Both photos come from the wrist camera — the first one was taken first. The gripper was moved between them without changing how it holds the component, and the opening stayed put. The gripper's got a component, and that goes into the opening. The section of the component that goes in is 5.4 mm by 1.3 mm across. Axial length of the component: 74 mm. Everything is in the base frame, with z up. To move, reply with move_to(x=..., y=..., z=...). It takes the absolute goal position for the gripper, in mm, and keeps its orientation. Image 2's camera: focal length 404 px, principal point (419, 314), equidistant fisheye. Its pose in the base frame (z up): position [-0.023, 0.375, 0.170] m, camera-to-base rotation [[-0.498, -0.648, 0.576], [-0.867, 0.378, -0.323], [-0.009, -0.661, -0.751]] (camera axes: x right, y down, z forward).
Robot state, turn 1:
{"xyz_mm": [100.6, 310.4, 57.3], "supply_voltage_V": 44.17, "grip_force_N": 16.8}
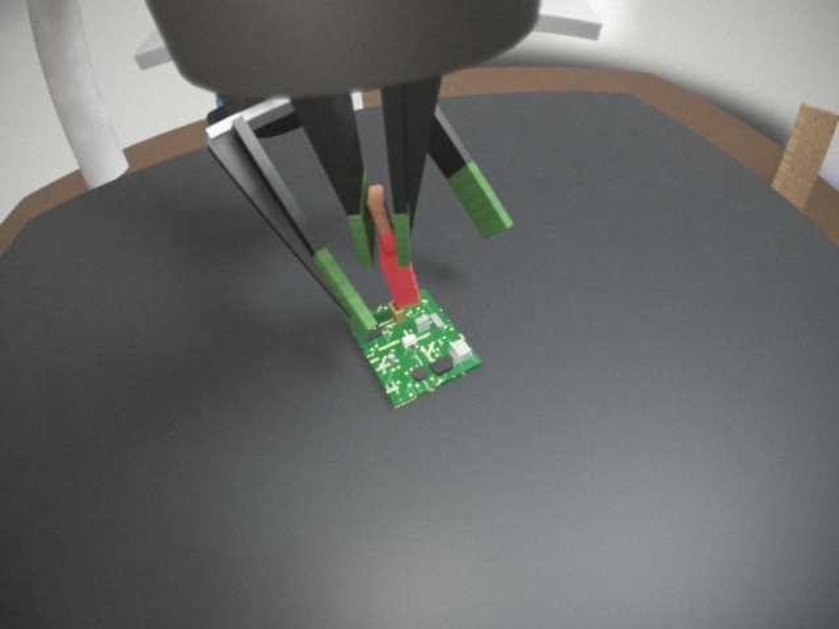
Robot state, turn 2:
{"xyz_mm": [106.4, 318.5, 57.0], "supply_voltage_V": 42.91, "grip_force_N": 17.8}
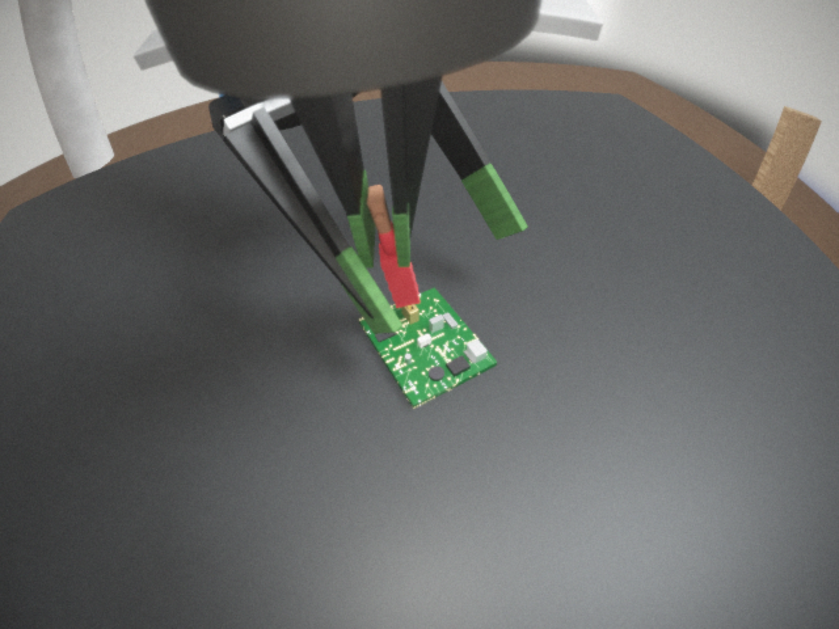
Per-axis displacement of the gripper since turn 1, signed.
[5.8, 8.1, -0.3]
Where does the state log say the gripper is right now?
[106.4, 318.5, 57.0]
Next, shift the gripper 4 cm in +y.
move_to(x=106.4, y=358.5, z=57.0)
